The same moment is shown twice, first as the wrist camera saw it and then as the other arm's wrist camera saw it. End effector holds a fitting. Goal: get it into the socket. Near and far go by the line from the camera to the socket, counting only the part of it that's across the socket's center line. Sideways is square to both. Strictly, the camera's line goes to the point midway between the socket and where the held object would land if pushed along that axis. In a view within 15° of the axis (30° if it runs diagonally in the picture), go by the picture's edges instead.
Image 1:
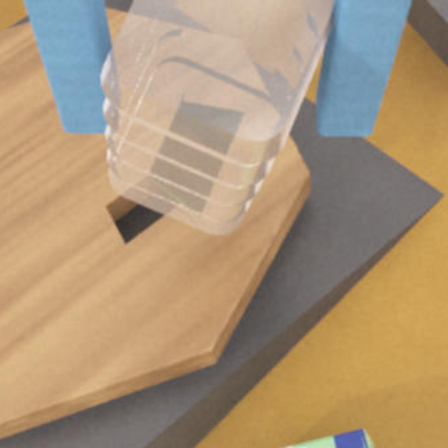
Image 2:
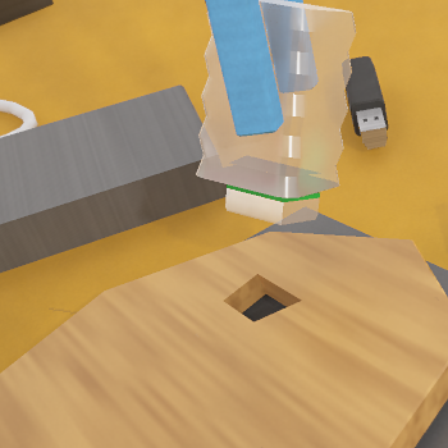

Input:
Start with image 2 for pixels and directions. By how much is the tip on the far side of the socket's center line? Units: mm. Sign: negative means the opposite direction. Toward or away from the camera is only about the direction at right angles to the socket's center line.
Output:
9.0
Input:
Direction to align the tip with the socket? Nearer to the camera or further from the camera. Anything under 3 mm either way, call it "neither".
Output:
nearer
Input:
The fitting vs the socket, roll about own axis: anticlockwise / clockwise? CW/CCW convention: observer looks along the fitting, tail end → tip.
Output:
anticlockwise
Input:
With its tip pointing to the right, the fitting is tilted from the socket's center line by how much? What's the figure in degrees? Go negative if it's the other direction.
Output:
-25
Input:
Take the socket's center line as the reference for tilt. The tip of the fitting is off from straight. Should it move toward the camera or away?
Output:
away
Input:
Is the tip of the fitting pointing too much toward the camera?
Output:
Yes
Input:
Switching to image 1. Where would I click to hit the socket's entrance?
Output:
[150, 199]
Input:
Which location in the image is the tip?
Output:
[191, 164]
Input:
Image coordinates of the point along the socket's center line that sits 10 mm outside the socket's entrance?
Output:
[139, 167]
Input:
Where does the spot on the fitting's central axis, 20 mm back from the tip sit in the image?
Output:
[202, 120]
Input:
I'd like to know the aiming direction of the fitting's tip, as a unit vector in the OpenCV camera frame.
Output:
[-0.12, 0.13, 0.98]
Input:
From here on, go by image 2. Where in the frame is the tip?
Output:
[266, 214]
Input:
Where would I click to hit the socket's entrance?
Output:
[258, 298]
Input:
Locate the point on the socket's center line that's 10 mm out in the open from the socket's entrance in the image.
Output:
[243, 263]
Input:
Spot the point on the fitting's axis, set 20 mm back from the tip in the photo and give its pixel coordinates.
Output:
[273, 130]
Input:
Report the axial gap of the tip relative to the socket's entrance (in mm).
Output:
15.3 mm
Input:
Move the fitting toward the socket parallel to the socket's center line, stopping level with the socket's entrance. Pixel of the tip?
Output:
[287, 268]
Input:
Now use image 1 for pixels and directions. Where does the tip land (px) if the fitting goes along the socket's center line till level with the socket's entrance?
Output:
[204, 213]
